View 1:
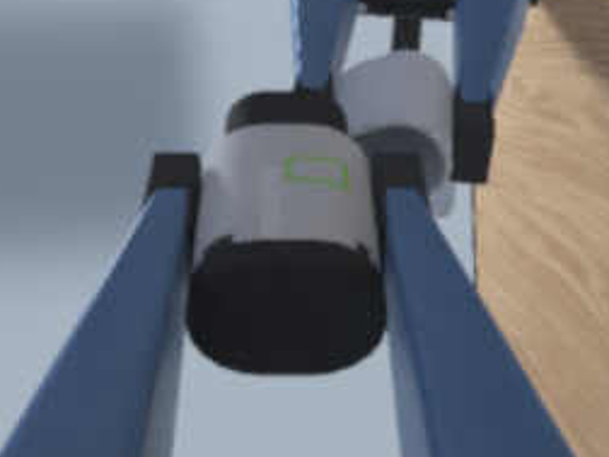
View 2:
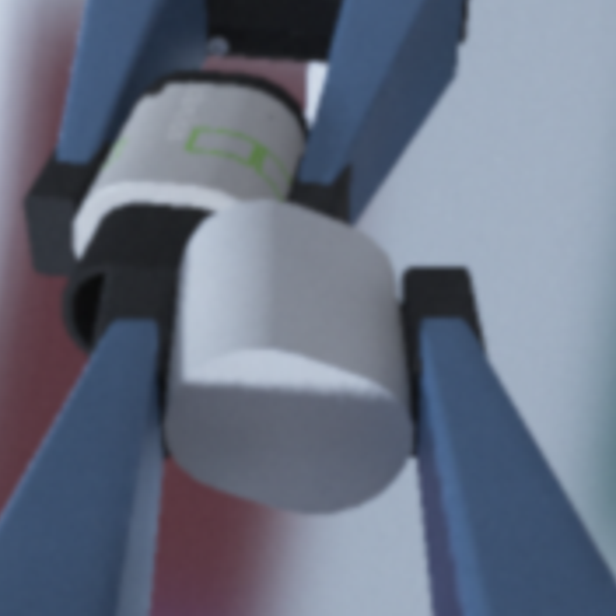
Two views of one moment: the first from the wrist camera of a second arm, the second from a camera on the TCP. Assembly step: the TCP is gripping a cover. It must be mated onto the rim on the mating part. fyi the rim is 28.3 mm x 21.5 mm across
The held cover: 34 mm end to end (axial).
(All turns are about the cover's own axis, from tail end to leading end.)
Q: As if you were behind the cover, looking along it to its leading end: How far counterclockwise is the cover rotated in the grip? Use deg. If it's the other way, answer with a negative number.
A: -24.7
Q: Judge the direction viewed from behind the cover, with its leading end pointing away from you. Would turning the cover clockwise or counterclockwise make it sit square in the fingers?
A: counterclockwise
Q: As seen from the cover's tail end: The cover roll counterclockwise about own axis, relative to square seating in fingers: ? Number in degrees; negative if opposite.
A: -24.7
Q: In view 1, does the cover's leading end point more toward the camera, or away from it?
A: toward
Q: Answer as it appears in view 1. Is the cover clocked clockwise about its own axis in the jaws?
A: no
